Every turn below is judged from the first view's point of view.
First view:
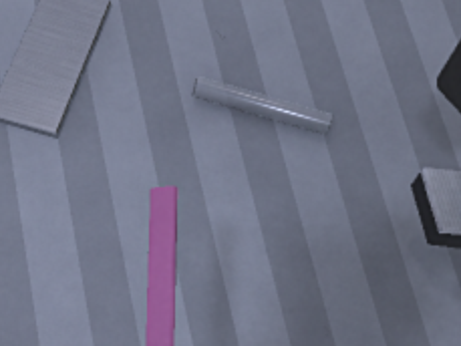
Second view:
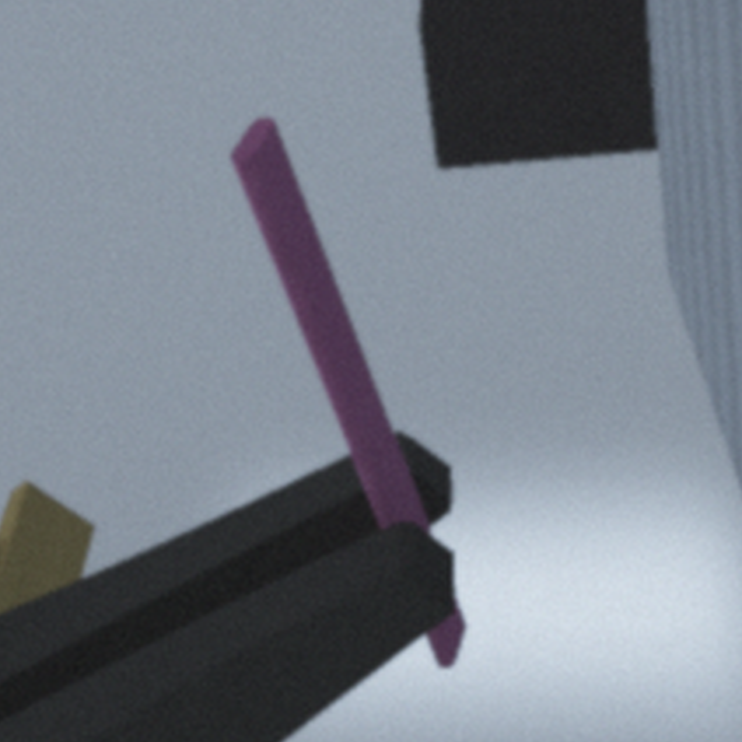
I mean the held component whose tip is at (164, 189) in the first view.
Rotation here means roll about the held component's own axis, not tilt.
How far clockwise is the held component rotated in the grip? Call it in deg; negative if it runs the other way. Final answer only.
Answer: -18

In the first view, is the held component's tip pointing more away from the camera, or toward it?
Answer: away
